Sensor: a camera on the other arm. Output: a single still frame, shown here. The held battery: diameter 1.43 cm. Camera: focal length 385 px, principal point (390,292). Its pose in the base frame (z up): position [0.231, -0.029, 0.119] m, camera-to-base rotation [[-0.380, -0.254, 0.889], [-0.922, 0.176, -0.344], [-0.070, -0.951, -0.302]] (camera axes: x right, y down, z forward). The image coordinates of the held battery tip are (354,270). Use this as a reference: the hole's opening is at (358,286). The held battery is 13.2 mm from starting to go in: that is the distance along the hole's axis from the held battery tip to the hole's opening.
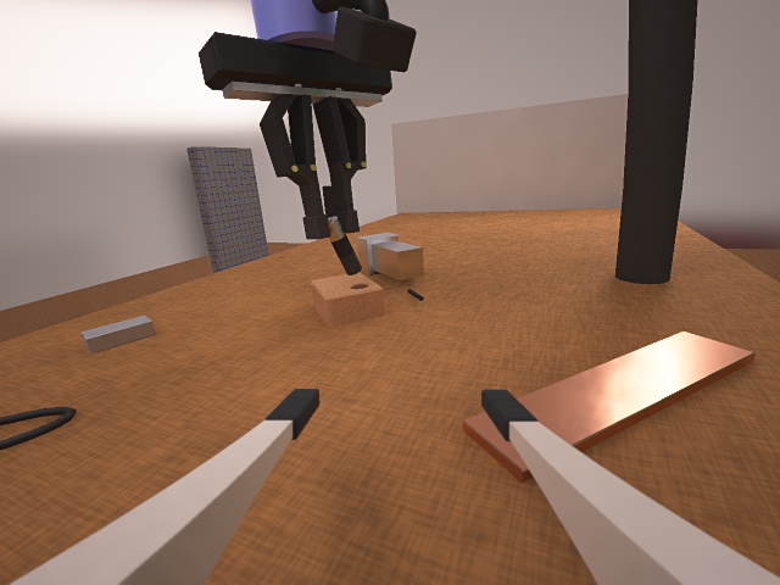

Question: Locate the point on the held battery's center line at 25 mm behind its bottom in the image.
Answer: (342,246)

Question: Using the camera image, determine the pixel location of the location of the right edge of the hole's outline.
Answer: (367,285)

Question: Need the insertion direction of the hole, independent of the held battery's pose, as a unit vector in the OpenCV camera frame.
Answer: [0.07, 0.95, 0.30]

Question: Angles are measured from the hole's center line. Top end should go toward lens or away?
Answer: away

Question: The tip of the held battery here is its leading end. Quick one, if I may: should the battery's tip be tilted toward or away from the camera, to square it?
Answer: Toward

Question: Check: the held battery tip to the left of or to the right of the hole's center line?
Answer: Left

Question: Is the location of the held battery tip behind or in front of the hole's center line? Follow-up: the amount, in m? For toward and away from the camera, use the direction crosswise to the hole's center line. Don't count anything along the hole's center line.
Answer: Unclear from this view: probably between 0.009 m in front and 0.007 m behind. A closer look or another angle would help.

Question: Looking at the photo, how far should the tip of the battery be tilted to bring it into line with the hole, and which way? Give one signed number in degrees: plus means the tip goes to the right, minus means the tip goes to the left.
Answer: -19°

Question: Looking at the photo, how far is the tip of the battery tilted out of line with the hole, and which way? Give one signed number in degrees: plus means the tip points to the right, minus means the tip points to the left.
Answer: 19°

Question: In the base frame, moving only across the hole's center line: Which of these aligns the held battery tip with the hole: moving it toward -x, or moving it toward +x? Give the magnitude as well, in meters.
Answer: Can't tell exactly from this view: probably between 0.010 m -x and 0.002 m +x. I'd look again from closer, or from another side.

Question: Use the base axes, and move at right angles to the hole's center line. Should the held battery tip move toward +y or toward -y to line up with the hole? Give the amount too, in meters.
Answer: -y, 0.001 m

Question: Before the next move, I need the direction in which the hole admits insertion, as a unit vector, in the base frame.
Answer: [0.00, 0.00, -1.00]

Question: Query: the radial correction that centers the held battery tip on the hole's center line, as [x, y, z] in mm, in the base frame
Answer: [-3.7, -1.2, 0.0]

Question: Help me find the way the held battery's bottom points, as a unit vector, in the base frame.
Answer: [0.13, -0.37, -0.92]
